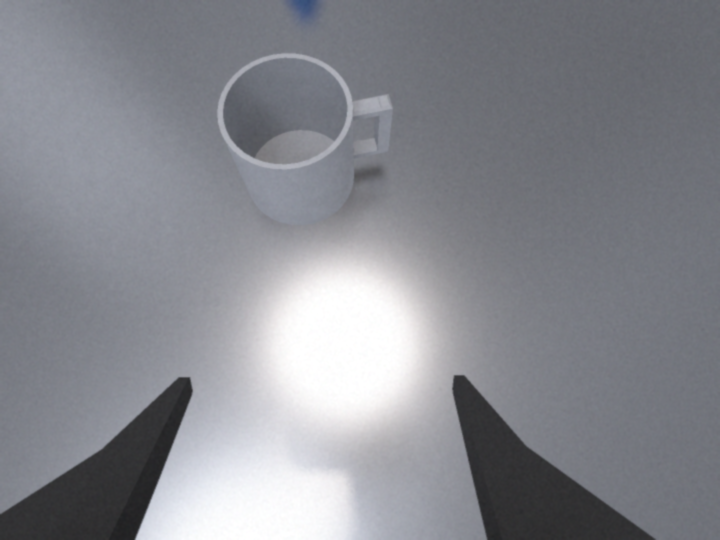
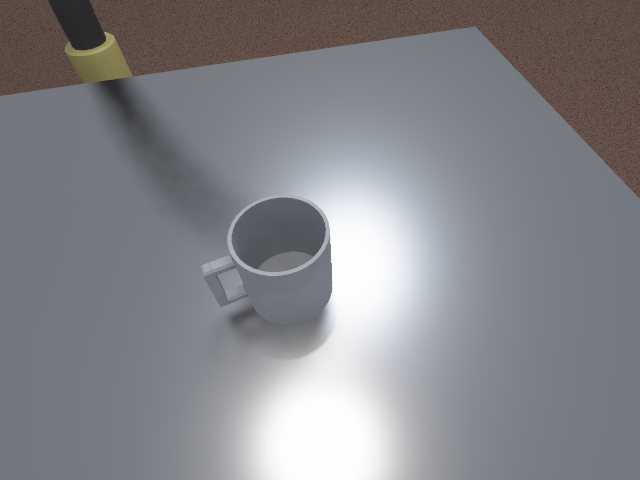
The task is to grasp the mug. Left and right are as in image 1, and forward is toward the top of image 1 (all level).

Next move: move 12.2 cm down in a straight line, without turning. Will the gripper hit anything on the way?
No.
